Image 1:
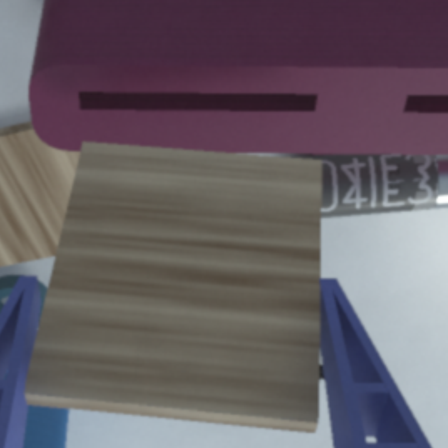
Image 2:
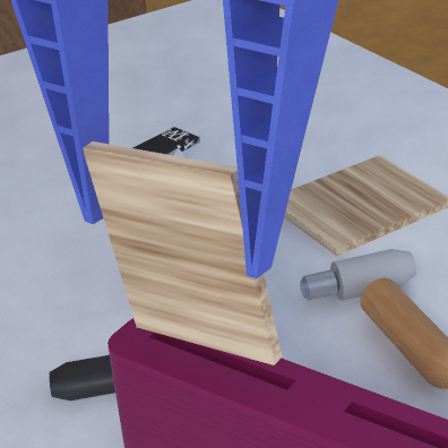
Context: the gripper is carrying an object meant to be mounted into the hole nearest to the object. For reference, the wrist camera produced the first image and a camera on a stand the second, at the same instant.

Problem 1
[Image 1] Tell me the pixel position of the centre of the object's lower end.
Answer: (200, 157)
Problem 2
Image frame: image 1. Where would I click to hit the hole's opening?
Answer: (197, 101)
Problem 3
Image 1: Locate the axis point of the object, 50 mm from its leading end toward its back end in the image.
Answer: (176, 352)
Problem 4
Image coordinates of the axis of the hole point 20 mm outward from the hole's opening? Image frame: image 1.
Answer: (199, 163)
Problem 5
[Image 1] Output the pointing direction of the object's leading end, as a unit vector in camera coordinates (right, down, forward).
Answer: [0.12, -0.81, 0.57]
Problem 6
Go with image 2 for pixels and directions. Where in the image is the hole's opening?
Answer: (220, 358)
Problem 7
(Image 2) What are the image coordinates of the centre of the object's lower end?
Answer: (207, 341)
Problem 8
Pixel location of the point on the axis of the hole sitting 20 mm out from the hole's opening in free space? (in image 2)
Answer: (215, 304)
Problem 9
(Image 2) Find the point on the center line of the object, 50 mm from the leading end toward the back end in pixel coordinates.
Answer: (168, 197)
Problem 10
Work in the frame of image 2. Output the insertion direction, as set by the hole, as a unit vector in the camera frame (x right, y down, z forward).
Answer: [0.02, 0.86, 0.50]
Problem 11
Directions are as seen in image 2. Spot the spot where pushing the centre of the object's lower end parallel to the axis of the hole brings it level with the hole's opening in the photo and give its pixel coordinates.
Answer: (210, 370)
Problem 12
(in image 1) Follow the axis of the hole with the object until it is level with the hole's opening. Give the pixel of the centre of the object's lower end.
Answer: (199, 125)
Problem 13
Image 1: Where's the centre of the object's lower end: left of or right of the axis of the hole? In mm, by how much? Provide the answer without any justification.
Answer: right, 0.4 mm
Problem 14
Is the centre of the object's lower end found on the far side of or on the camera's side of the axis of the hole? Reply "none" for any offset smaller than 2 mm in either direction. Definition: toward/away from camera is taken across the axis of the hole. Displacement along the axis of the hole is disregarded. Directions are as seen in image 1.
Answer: far side
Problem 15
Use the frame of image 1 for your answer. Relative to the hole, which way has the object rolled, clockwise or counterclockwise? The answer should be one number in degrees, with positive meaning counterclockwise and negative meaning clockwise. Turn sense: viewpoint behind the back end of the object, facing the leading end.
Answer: 0
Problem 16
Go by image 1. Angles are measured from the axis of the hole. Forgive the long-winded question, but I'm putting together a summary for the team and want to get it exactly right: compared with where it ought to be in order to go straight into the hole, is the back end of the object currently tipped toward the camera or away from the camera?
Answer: Away
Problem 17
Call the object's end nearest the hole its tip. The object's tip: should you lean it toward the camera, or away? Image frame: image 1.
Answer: away
